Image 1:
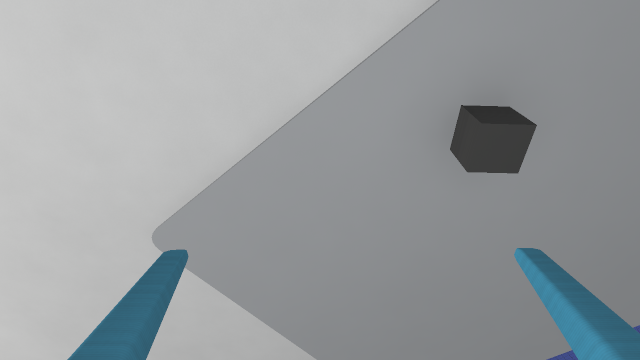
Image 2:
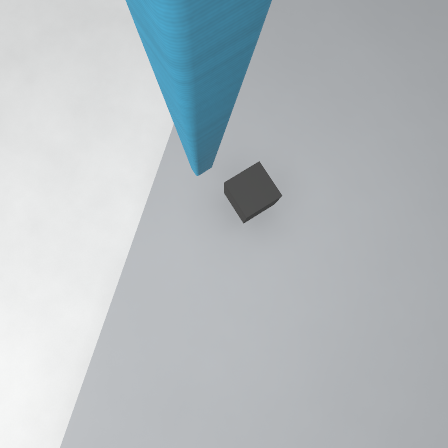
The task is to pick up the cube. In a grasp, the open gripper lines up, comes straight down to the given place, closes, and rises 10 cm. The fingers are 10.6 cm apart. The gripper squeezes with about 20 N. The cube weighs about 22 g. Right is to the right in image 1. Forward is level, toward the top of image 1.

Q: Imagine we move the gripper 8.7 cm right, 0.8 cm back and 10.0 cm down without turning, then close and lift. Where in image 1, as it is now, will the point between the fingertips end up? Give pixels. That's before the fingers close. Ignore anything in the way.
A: [483, 144]

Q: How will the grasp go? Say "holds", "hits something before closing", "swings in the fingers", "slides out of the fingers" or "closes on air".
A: holds
